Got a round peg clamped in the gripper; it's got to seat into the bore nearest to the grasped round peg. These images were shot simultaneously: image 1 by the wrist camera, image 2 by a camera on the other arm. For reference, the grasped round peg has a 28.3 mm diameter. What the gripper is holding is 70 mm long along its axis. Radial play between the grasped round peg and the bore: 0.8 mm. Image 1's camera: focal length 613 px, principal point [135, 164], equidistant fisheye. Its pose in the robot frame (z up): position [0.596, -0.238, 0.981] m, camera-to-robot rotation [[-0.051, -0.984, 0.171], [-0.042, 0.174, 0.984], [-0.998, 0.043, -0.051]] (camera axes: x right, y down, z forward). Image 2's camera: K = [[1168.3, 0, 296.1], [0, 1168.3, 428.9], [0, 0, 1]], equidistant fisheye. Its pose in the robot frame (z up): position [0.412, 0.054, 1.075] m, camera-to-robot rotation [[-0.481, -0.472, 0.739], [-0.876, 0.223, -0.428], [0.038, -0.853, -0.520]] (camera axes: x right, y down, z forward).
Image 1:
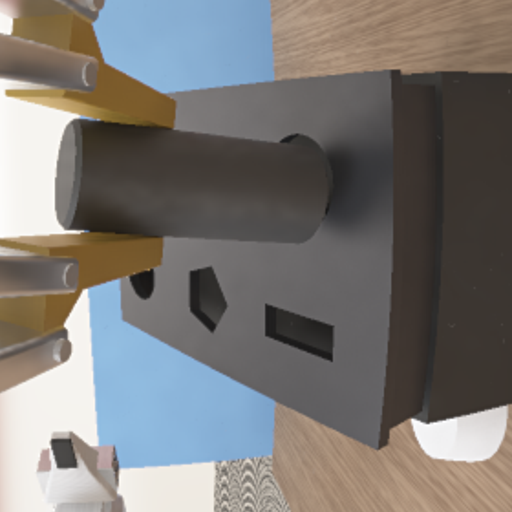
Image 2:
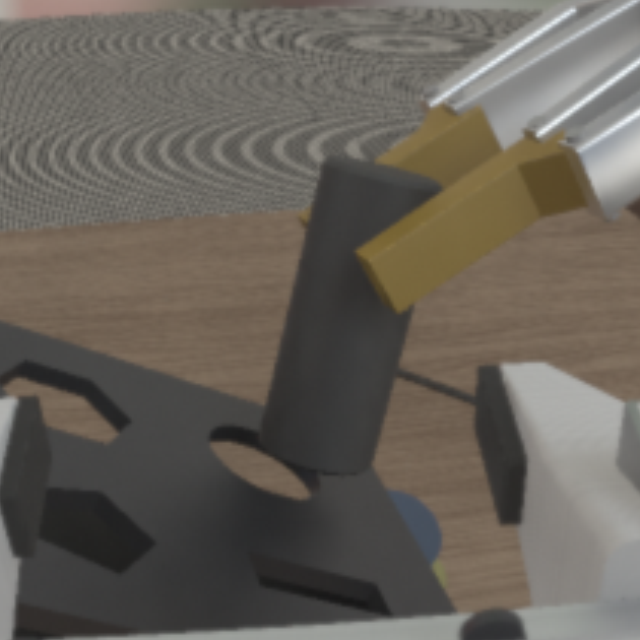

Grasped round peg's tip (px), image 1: [303, 195]
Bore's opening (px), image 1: [298, 182]
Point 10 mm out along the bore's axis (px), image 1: [274, 185]
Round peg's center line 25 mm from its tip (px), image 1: [226, 188]
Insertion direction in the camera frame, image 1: [0.88, -0.07, 0.47]
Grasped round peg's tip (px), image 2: [314, 453]
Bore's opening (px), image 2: [265, 461]
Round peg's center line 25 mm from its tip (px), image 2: [338, 355]
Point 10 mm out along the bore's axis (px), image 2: [283, 427]
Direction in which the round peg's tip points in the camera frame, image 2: [-0.22, 0.92, 0.32]
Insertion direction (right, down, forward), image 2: [-0.45, 0.82, 0.37]
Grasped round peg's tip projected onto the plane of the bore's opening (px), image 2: [301, 476]
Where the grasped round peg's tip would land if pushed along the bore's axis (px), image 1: [319, 192]
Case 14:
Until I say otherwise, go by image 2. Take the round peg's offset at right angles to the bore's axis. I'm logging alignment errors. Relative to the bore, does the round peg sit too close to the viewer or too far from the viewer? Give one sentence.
It sits too far from the viewer.
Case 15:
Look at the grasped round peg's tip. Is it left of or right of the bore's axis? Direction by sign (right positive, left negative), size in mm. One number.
+9.5
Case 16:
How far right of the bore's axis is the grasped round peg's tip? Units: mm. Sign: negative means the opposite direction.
+9.5
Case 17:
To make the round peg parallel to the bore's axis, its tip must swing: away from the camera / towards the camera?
Away
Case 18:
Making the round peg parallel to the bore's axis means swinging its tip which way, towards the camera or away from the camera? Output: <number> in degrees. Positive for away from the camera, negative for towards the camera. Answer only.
+2
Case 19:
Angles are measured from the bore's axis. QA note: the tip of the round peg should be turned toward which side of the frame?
Left
